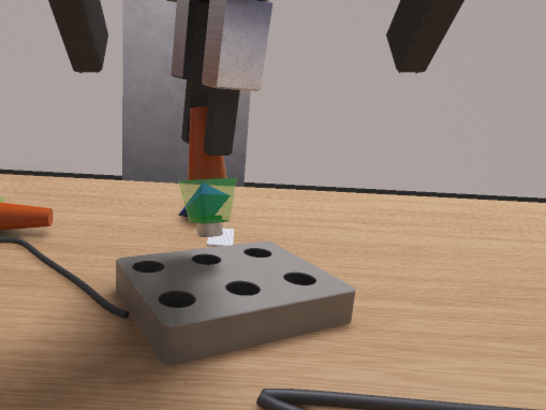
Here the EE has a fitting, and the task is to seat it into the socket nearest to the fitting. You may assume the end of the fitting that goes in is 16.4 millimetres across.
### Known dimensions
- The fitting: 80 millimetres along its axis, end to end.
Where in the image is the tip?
(210, 235)
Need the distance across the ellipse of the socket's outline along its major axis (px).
28 px
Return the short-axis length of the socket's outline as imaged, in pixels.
10 px
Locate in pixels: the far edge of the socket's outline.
(206, 254)
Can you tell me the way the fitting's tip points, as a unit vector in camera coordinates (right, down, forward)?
[0.05, 1.00, 0.05]
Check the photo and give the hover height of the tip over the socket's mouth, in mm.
18 mm
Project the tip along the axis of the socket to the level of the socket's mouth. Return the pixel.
(208, 262)
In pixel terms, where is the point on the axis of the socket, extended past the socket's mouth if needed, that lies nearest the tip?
(207, 232)
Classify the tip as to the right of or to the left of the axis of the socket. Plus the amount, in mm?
right, 2 mm
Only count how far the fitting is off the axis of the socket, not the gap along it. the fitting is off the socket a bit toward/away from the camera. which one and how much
toward, 5 mm
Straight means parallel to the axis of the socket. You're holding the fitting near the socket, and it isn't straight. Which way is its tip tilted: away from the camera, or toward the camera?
toward
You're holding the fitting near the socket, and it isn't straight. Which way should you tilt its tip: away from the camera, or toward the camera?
away
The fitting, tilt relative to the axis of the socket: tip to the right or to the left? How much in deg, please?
right, 6°
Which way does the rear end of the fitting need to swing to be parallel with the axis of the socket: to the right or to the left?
right
